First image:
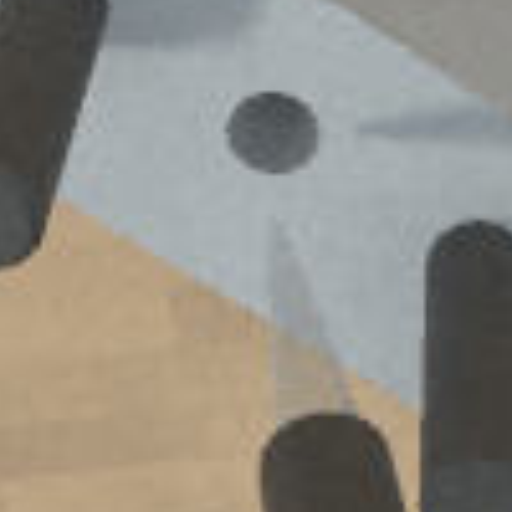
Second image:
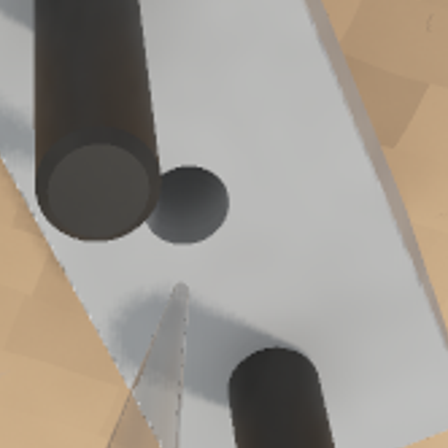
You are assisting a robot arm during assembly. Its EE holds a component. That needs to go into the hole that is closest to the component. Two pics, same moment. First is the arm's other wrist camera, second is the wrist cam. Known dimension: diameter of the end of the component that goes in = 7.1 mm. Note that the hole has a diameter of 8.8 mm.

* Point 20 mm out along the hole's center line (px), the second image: [200, 307]
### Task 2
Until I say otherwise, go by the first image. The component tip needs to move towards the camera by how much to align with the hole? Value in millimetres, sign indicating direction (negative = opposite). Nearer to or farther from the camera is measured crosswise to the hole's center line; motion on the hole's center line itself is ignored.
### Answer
-0.8
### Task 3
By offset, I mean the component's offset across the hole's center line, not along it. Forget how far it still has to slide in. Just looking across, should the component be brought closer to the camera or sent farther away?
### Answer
farther away
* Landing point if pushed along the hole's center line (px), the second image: [170, 204]
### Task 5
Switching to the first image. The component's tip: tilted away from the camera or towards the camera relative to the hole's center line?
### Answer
Away
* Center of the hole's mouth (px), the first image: [273, 133]
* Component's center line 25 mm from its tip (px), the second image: [147, 430]
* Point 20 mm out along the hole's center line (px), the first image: [255, 249]
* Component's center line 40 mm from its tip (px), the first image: [330, 494]
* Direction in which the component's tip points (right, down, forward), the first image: [-0.10, -0.49, 0.87]
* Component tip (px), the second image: [181, 288]
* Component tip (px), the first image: [275, 225]
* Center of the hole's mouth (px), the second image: [185, 205]
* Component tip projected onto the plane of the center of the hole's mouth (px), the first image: [288, 128]
